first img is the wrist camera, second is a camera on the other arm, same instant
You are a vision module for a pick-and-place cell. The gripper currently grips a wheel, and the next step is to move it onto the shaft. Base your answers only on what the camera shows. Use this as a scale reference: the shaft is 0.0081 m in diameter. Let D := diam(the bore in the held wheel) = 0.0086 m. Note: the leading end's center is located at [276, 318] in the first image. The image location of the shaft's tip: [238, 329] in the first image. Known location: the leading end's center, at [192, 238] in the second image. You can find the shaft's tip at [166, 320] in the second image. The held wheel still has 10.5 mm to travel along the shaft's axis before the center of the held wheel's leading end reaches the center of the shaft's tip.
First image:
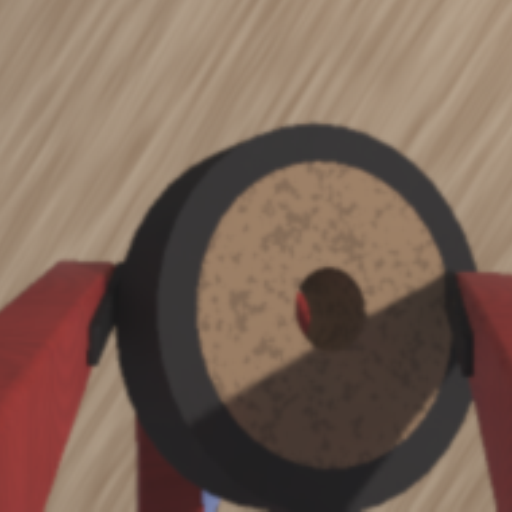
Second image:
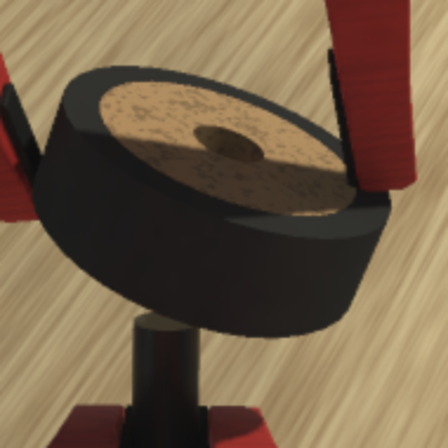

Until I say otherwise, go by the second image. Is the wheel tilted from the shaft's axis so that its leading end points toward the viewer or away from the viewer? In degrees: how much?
16° away
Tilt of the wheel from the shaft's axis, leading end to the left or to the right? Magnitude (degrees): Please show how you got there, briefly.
Leading end at [192, 238]
10 mm back along its center line: [220, 164]
If it were straight, that would be at [193, 153]
The difference has a component of 26.8 px to the right
At about 8.65 px/mm, that's 26.8 / 8.65 = 3.1 mm
Its rear end leans asin(3.1 / 10) = 18° that way, so its leading end points to the left
So: 18° left
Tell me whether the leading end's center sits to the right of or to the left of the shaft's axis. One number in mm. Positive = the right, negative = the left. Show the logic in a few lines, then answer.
Leading end at [192, 238], shaft at [166, 320]
Gap along the axis ≈ 10.5 mm
Pushed straight on, it lands at [191, 326]
Its miss has a component of 25.1 px to the right
Scale that way ≈ 8.45 px/mm
Offset = 25.1 / 8.45 = 3.0 mm
So: 3.0
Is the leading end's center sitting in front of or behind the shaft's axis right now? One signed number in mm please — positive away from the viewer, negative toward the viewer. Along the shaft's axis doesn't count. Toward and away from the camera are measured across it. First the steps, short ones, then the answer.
The second image: leading end at [192, 238], shaft at [166, 320]
The first image: leading end at [276, 318], shaft at [238, 329]
Let g be the gap along the axis, d the offset away from the second image's camera, and s the offset to the right in the second image
s ≈ 3.0 mm
In the second image it looks 9.4 mm out along the axis: 0.96 g + 0.28 d = 9.4
In the first image it looks 2.4 mm out along the axis: 0.31 g + 0.86 d + 0.39 s = 2.4
Solving: g = 10.5 mm, d = -2.3 mm
So: -2.3
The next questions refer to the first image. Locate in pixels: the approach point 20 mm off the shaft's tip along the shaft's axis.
[256, 270]
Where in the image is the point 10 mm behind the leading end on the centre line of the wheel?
[318, 311]
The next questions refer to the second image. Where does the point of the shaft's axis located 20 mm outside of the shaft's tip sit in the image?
[168, 154]
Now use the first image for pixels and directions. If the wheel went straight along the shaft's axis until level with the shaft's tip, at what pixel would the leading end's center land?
[265, 346]
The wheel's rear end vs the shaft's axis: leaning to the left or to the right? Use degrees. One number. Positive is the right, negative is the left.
23
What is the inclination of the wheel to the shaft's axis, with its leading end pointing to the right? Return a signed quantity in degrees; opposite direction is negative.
-23
